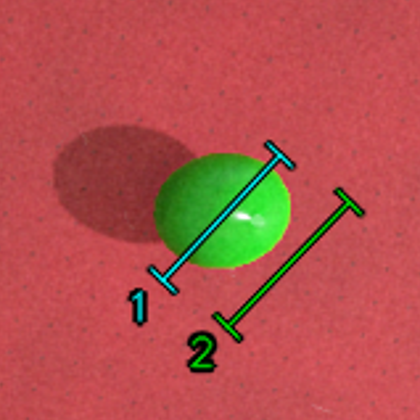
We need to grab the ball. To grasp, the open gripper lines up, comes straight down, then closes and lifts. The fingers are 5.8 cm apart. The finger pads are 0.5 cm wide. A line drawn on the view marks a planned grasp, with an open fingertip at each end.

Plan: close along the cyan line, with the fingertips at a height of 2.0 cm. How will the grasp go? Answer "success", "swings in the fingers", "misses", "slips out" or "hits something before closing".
success
